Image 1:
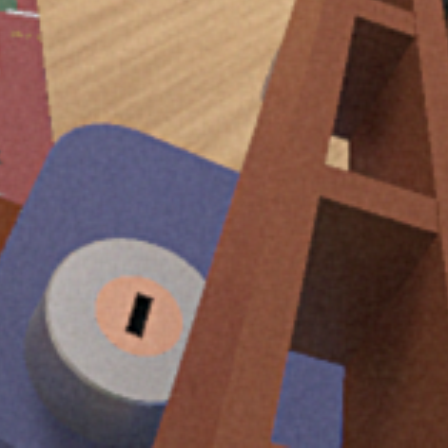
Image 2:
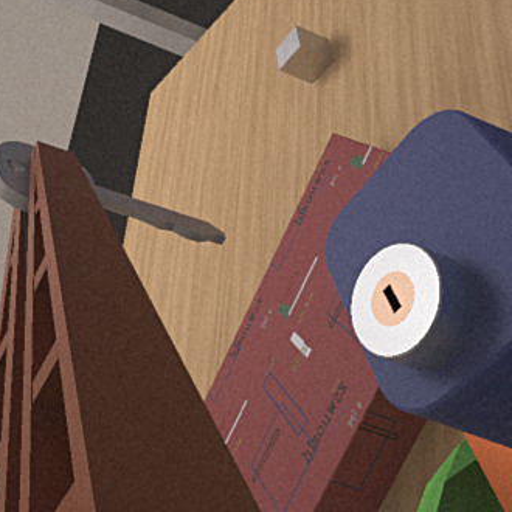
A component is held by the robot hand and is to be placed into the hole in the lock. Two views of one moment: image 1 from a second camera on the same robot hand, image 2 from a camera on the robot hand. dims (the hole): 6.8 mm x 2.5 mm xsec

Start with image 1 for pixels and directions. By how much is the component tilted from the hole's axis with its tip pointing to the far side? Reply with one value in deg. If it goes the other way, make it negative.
4
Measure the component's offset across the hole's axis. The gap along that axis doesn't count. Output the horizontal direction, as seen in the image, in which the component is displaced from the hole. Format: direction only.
right
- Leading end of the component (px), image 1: (268,97)
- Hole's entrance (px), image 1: (139,315)
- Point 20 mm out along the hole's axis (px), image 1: (196,210)
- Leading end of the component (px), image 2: (222,238)
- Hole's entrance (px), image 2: (392,298)
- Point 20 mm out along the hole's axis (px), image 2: (311,268)
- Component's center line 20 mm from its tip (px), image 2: (134,210)
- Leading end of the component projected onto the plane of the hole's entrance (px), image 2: (398,304)
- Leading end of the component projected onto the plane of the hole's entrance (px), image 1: (140,331)
